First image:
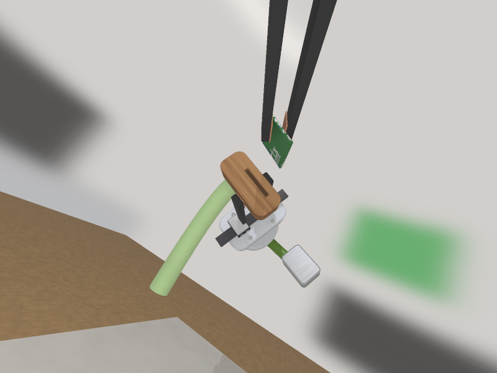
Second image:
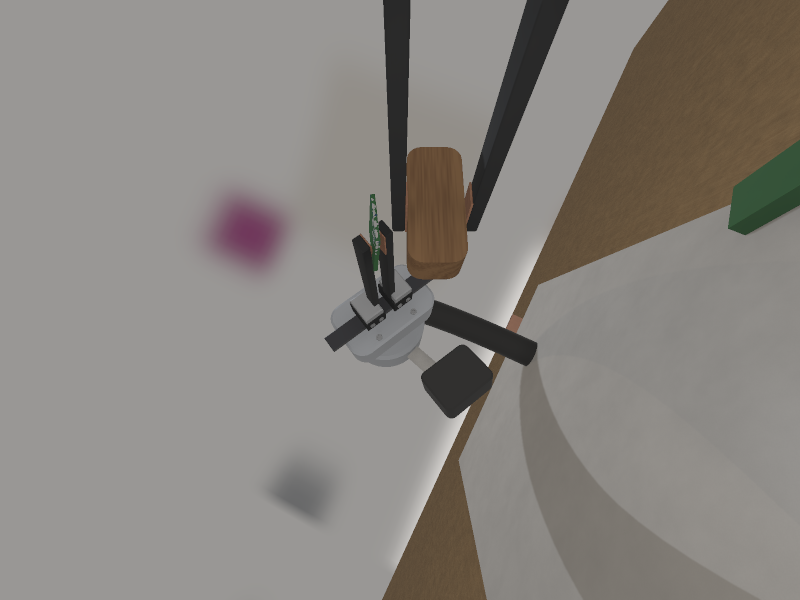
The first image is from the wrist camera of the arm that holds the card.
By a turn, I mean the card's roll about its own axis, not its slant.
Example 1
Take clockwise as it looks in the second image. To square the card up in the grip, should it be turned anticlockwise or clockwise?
Anticlockwise
